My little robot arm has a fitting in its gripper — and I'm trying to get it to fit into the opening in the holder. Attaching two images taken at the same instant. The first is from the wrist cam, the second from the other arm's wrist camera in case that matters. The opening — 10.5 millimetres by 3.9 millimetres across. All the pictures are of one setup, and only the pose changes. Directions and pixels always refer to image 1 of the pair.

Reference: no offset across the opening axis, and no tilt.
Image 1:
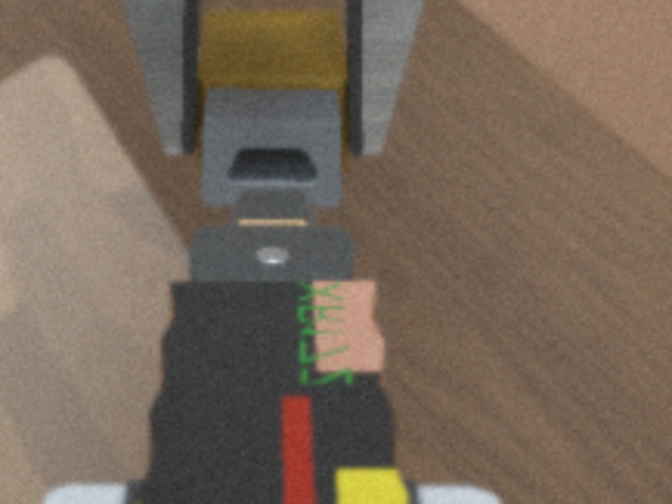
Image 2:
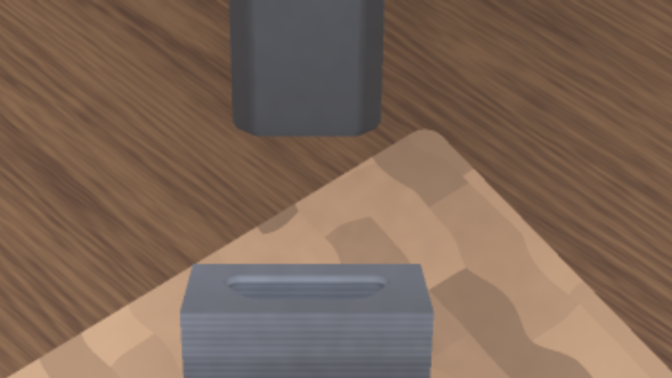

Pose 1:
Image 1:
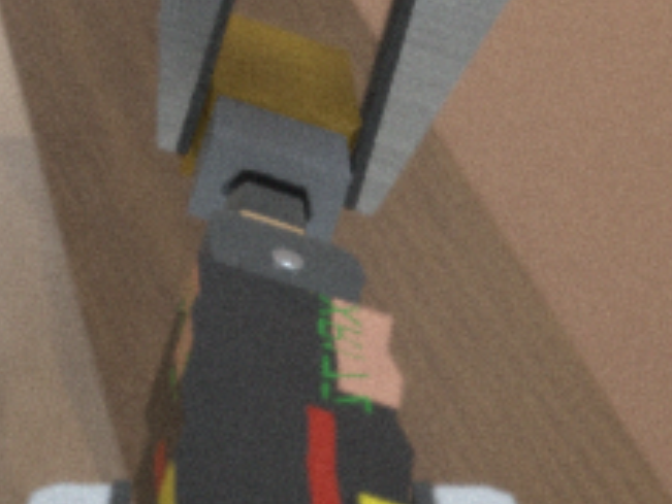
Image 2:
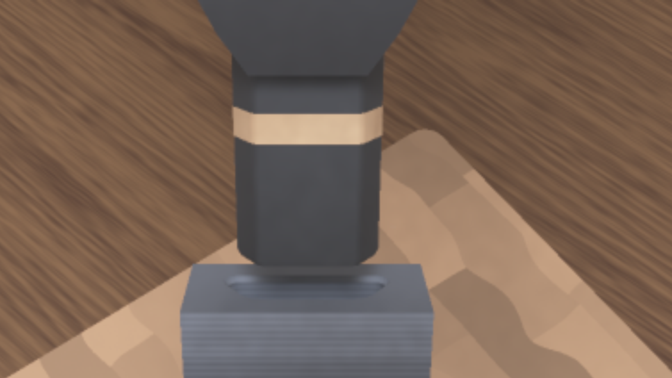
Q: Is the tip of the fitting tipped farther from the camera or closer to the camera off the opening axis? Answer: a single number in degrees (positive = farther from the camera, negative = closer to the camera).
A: 0
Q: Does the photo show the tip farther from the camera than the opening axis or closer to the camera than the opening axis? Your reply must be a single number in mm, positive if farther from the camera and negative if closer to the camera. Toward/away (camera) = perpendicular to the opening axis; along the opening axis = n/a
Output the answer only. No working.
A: 0
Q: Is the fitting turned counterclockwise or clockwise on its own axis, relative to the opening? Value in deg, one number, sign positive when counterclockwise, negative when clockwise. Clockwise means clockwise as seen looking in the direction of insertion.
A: 0
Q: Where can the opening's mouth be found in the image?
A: [269, 196]
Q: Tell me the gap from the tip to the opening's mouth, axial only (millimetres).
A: 2 mm

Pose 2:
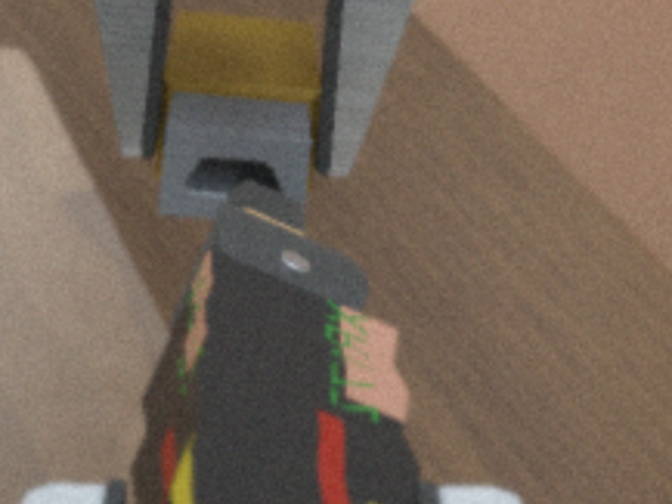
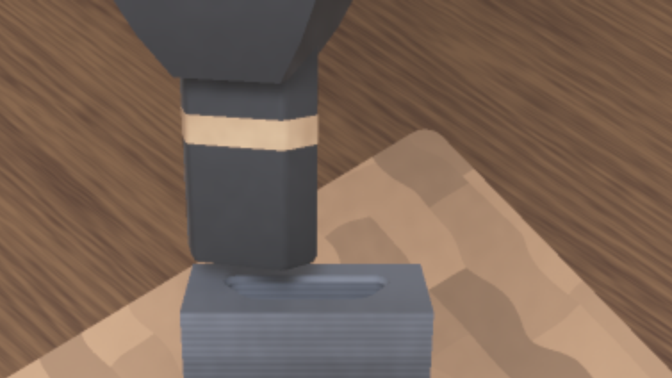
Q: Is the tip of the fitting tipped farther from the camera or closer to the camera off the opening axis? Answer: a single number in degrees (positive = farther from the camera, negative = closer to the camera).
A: -1
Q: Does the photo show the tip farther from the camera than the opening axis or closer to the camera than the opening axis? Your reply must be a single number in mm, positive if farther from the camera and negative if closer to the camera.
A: +2
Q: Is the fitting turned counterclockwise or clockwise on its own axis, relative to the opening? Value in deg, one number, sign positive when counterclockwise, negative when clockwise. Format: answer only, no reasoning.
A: -19
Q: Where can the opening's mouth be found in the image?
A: [234, 178]
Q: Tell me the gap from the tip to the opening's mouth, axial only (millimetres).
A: 1 mm

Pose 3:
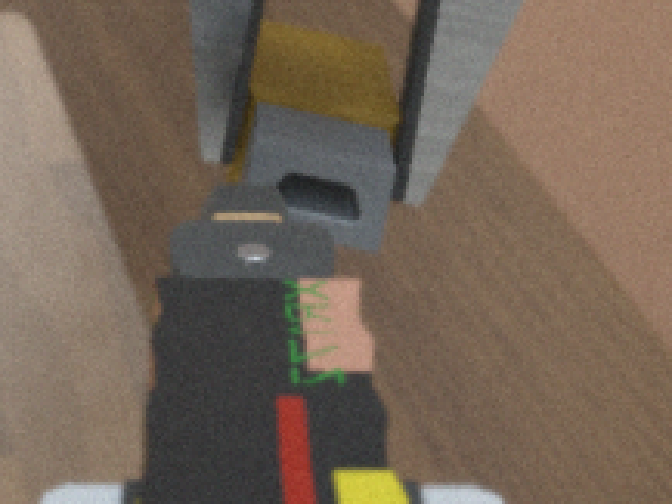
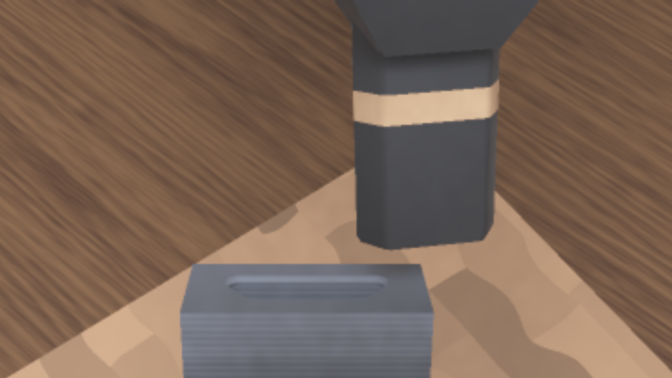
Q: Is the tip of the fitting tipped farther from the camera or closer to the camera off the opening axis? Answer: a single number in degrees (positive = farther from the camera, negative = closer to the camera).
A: -1
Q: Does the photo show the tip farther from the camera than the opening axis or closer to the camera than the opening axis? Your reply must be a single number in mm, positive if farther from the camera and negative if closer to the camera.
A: -2
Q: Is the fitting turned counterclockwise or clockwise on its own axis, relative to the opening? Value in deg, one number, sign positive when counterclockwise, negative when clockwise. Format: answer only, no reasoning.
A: +10
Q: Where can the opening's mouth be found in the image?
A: [317, 197]
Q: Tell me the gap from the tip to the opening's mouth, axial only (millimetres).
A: 3 mm
